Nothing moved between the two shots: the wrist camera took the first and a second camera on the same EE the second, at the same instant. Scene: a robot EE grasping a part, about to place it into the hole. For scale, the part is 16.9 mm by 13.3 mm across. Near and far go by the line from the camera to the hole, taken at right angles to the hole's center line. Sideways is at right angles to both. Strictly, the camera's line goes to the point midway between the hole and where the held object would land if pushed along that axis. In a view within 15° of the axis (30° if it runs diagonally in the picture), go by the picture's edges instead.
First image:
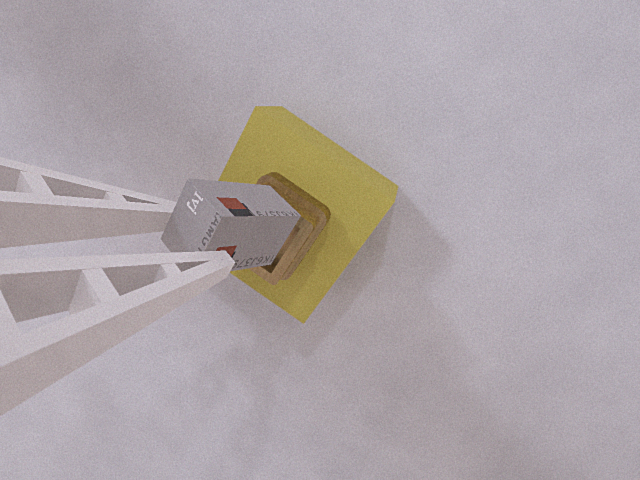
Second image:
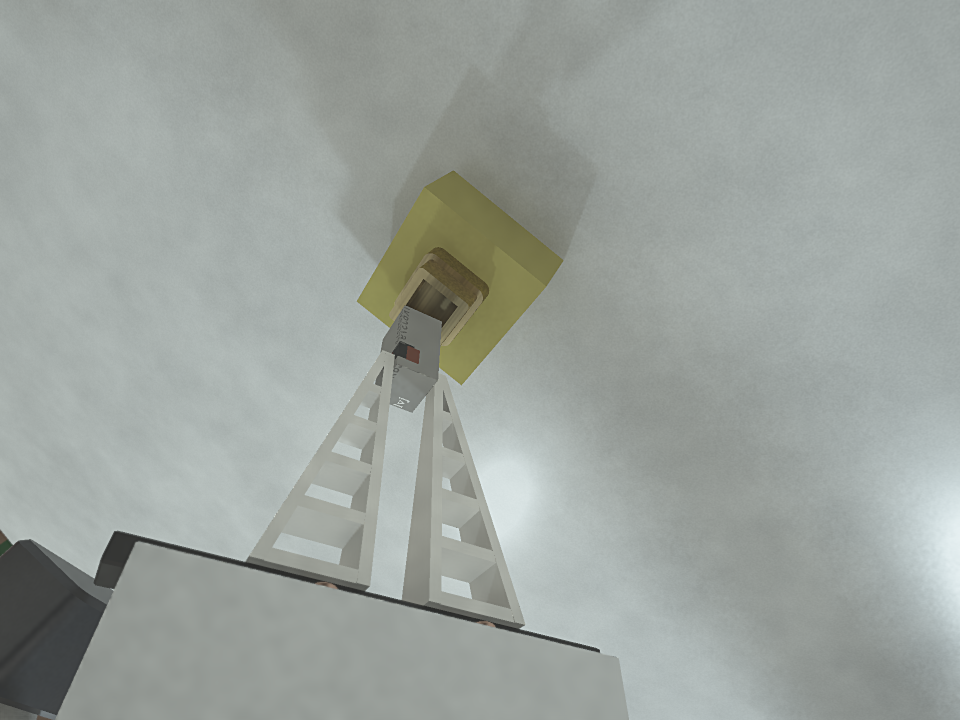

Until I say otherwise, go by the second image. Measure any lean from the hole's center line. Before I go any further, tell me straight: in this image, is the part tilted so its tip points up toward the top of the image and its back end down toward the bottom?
Yes
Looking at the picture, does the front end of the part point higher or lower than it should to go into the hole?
higher
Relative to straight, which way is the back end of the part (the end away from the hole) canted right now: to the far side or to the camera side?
Camera side
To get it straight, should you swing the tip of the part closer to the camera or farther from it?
closer
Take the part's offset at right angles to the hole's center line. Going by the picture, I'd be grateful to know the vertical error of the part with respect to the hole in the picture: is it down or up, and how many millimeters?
Down, 0.8 mm
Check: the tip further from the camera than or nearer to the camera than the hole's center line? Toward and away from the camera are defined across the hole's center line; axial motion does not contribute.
further
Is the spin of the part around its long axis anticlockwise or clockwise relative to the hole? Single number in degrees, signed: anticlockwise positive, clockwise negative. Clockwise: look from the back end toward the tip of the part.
1
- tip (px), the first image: (270, 225)
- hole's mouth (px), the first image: (265, 238)
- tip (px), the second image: (411, 330)
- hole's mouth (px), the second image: (427, 311)
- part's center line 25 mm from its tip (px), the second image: (405, 385)
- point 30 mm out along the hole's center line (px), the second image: (384, 354)
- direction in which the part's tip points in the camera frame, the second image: [0.00, -0.70, 0.72]
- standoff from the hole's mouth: 4.7 mm
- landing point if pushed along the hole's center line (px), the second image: (417, 324)
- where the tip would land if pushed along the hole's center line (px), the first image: (276, 220)
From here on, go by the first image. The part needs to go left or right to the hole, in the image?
Left
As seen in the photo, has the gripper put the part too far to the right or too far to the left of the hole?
It has put it too far to the right.
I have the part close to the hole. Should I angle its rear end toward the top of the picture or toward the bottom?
Bottom
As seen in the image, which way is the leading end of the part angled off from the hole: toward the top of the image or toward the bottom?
bottom
